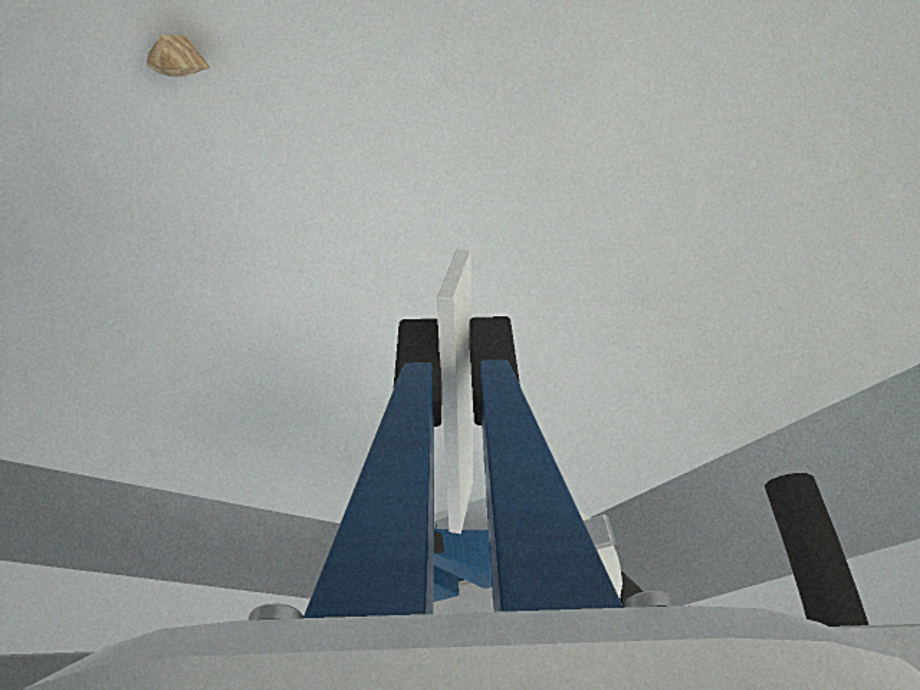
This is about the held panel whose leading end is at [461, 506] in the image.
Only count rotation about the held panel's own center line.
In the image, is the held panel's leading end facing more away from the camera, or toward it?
away

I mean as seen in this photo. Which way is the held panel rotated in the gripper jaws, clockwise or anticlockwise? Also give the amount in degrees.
clockwise, 13 degrees
